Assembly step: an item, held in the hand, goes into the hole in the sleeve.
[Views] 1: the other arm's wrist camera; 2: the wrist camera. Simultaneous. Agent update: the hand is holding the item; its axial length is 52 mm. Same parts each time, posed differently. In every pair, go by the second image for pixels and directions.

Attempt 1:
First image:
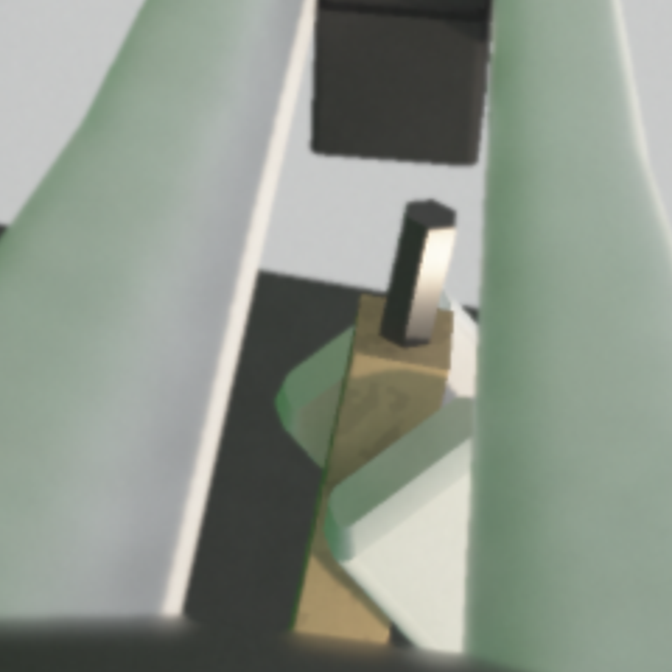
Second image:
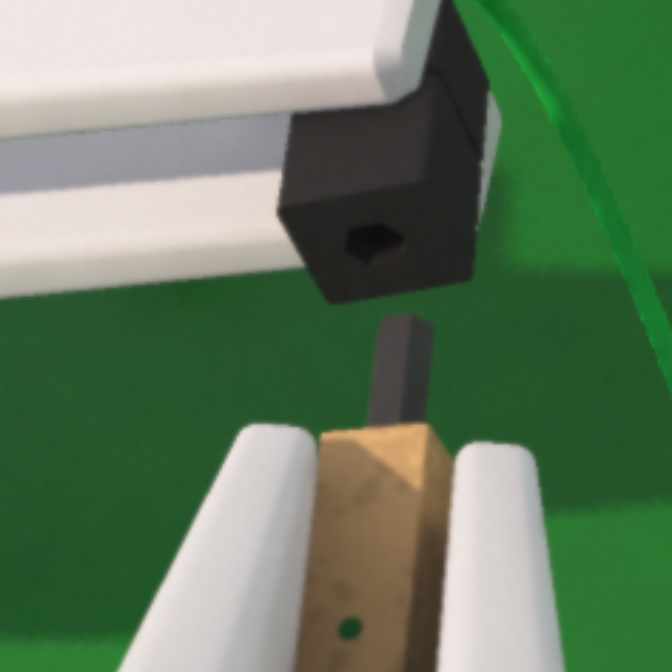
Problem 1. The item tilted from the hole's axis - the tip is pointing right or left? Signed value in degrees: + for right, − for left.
0

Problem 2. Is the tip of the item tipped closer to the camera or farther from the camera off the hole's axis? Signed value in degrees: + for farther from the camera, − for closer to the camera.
-9

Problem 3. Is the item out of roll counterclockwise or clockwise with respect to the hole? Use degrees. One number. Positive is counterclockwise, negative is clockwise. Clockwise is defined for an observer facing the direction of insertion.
-1

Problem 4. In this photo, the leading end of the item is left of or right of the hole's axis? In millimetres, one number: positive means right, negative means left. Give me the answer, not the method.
+3.1

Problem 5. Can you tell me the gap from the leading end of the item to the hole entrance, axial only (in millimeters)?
11.7

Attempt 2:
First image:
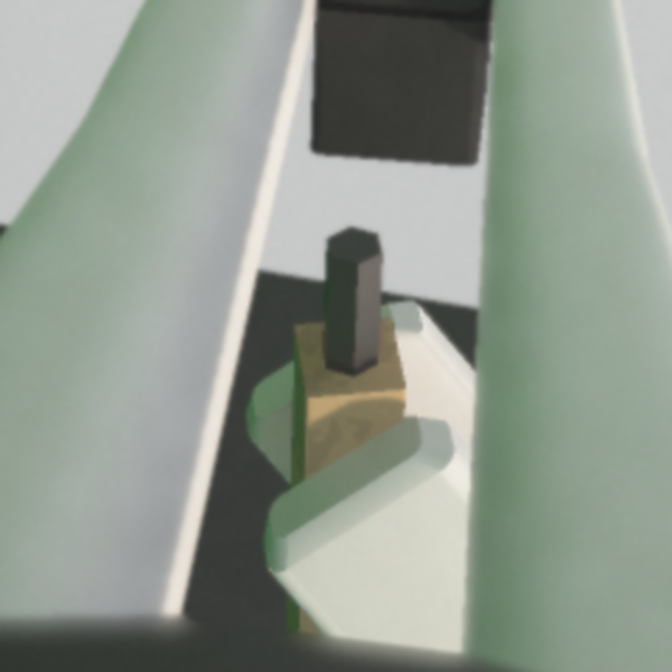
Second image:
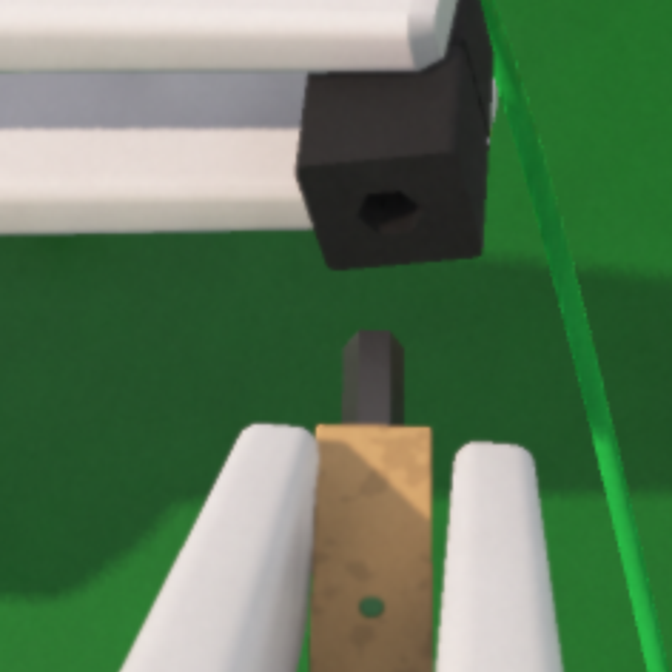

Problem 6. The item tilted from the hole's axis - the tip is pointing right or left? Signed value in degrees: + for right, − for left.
-4

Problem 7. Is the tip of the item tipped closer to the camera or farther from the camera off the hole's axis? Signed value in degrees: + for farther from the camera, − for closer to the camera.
+1

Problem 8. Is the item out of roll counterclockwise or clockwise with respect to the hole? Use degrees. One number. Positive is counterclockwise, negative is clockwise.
-14

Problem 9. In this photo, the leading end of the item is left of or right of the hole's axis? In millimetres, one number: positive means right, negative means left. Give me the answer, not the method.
-0.3

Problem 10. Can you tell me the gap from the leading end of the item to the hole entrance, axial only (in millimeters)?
11.2

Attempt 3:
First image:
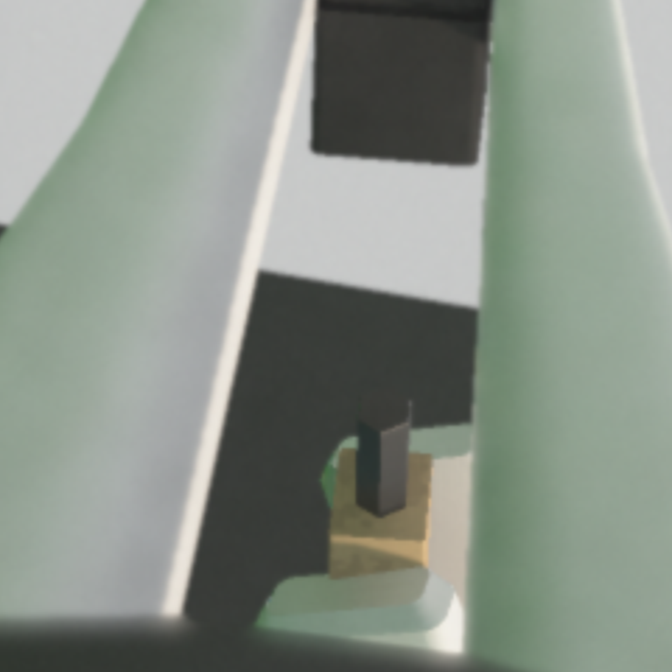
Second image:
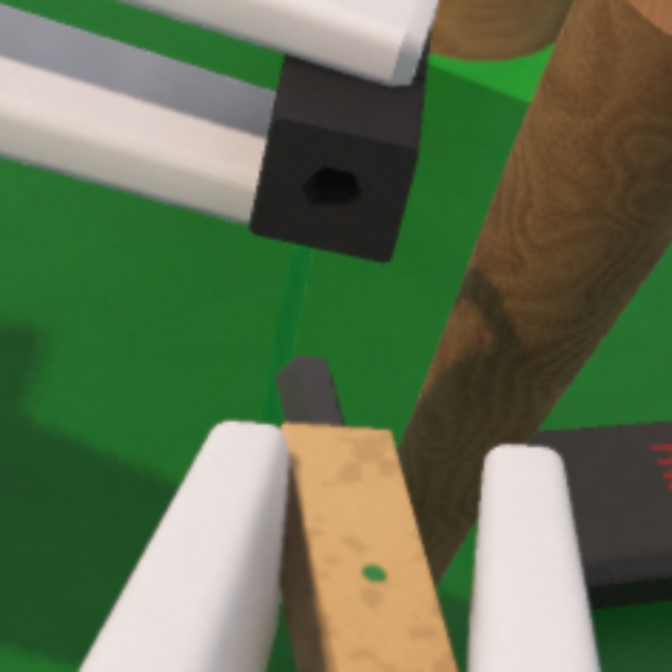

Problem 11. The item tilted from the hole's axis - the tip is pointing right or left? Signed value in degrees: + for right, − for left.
-14

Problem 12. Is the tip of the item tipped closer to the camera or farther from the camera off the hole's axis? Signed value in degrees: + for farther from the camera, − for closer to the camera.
-1

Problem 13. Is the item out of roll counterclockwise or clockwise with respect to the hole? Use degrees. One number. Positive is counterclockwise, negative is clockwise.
-1

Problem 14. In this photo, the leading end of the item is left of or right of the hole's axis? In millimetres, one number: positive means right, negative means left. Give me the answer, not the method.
0.0

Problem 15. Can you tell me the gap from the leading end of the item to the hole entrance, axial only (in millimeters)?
27.4

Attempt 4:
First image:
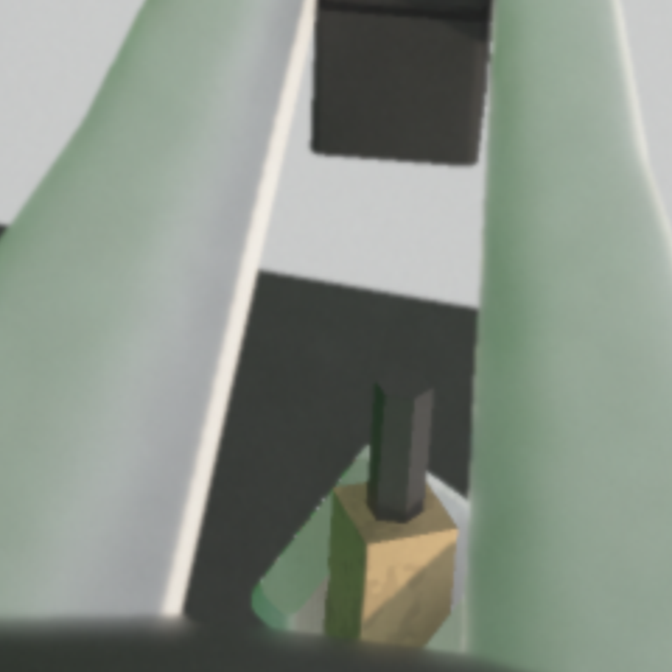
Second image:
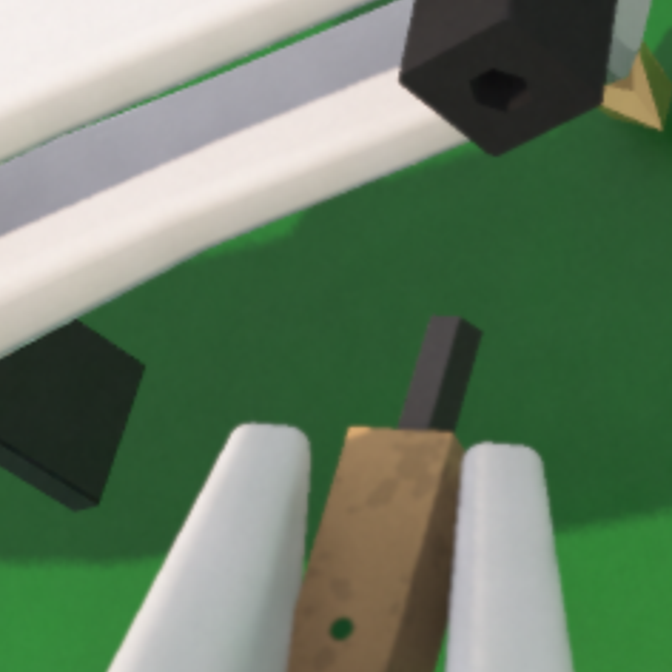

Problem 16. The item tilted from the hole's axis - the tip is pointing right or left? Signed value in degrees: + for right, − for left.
+5

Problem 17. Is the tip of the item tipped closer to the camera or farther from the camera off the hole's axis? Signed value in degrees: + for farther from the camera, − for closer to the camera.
-7

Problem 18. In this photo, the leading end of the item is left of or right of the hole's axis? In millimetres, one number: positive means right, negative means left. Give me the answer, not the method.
-0.2

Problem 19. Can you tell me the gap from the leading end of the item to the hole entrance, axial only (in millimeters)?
25.8

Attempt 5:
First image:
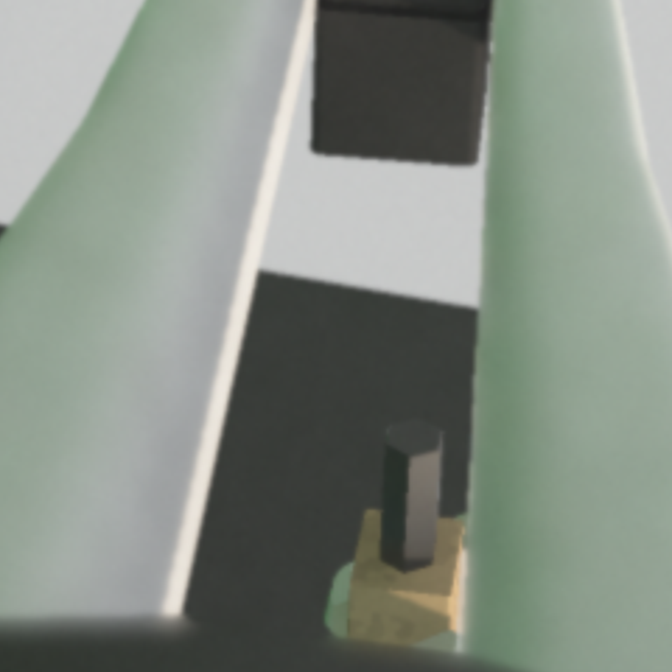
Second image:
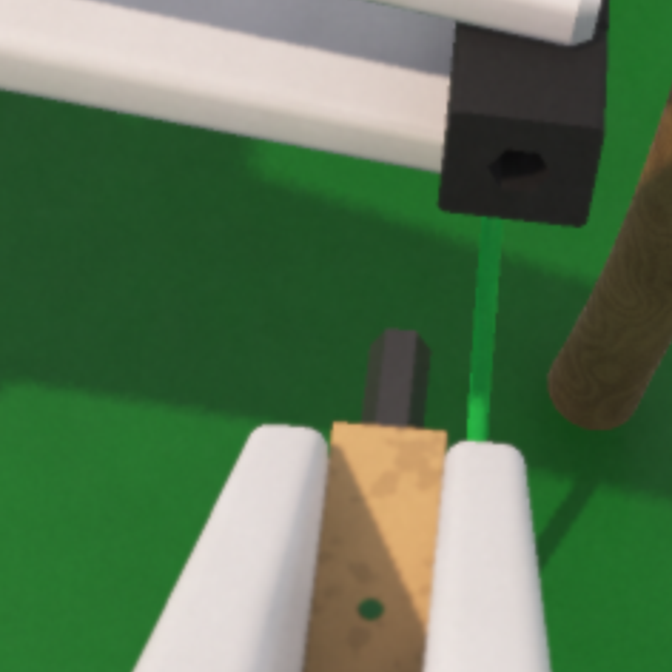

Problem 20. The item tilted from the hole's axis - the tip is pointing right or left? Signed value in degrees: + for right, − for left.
0

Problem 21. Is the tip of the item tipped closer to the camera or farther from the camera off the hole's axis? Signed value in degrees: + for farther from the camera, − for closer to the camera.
0

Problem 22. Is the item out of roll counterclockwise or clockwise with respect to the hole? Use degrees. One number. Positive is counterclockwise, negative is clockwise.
+2

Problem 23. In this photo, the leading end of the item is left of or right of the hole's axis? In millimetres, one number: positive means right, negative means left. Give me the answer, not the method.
-8.4

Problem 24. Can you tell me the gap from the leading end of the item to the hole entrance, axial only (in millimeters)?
22.9
